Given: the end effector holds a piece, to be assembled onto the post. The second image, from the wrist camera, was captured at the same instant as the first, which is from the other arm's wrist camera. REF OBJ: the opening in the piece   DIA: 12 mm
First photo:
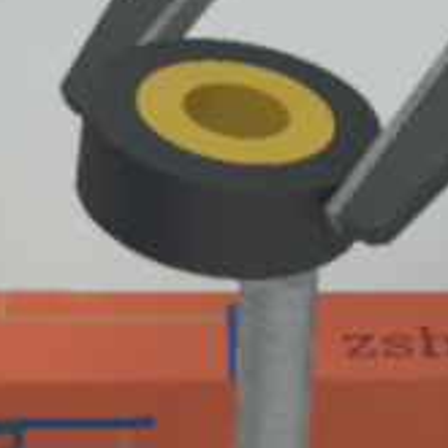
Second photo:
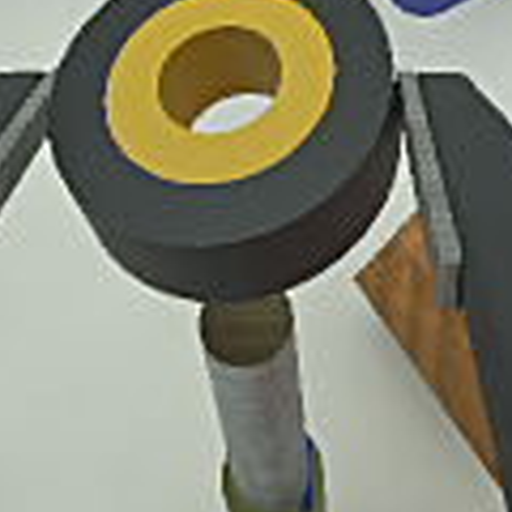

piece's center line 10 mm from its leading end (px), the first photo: (234, 125)
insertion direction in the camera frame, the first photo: [-0.11, 0.81, 0.58]
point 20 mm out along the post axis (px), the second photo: (227, 210)
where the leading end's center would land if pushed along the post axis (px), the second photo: (253, 225)

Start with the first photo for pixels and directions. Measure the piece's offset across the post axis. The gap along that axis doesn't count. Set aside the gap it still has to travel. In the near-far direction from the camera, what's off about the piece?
It's too near the camera.

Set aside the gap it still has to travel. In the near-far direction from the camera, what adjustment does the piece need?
Move it farther from the camera.
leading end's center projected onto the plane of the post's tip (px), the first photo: (219, 303)
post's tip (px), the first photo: (279, 266)
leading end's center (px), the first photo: (221, 199)
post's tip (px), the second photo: (245, 319)
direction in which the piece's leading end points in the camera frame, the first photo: [-0.23, 0.80, 0.55]

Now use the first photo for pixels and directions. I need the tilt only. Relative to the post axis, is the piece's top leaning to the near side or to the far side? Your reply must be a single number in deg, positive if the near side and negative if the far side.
0

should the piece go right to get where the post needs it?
yes

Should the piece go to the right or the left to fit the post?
It should go to the right.
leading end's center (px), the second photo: (242, 144)

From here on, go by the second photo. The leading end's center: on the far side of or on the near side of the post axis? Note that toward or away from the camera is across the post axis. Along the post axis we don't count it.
far side

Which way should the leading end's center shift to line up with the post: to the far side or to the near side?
near side

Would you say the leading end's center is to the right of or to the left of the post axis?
right

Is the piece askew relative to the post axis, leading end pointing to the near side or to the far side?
far side

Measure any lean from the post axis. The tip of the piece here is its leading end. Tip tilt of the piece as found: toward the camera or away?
As found, the tip is tilted 4° away from the camera.
